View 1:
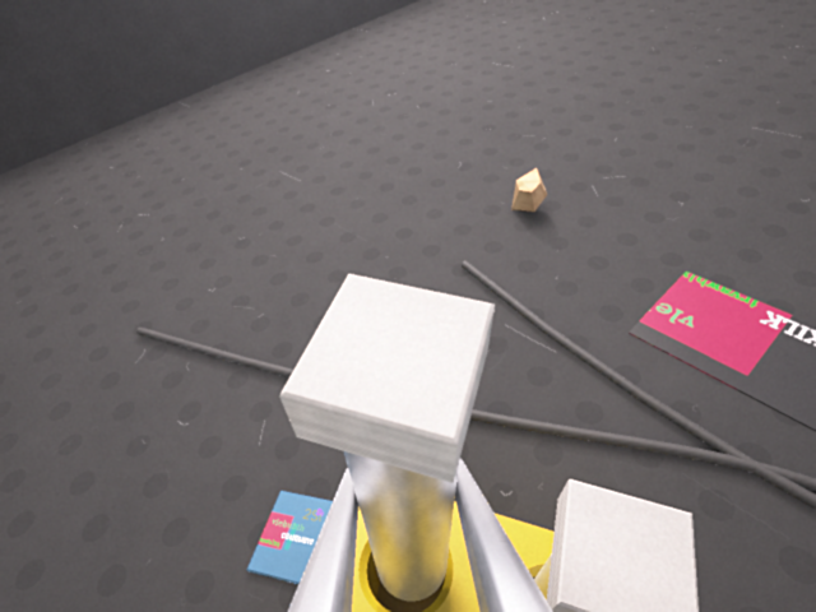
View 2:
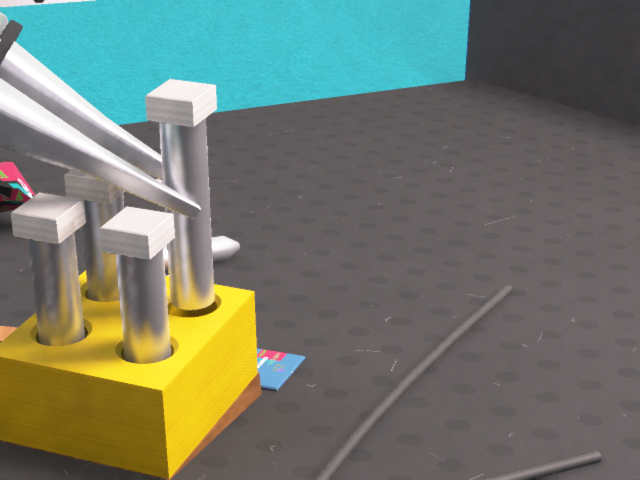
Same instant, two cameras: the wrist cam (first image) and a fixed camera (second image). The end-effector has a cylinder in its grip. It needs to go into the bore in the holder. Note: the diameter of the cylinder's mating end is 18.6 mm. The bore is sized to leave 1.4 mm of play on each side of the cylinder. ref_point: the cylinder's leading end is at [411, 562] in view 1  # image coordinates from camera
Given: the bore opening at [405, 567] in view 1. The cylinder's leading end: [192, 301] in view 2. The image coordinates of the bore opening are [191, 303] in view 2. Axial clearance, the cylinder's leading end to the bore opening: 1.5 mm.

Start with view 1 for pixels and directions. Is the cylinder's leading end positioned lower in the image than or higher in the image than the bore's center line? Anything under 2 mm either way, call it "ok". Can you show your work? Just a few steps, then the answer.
Leading end at [411, 562], bore at [405, 567]
Gap along the axis ≈ 1.5 mm
Pushed straight in, it lands at [412, 563]
Its miss has a component of 3.4 px toward the top of the picture
Scale that way ≈ 4.12 px/mm
Offset = 3.4 / 4.12 = 0.8 mm
Answer: ok
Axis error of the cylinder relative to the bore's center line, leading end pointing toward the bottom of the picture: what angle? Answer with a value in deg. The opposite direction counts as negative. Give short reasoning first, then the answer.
Leading end at [411, 562]
50 mm back along its center line: [406, 488]
If it were straight, that would be at [406, 490]
The difference has a component of 1.6 px toward the top of the picture
At about 5.28 px/mm, that's 1.6 / 5.28 = 0.3 mm
Its rear end leans asin(0.3 / 50) = 0° that way
Answer: 0
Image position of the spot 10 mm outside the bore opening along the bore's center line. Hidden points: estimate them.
[404, 556]
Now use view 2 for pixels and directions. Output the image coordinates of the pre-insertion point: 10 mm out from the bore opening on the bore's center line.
[190, 282]
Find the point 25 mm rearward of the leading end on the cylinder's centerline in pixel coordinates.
[189, 248]
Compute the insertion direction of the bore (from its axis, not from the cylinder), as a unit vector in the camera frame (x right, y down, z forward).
[0.02, 0.90, 0.44]
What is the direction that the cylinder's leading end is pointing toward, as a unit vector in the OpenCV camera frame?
[0.01, 0.90, 0.44]
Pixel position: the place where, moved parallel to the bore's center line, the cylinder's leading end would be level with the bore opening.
[192, 305]
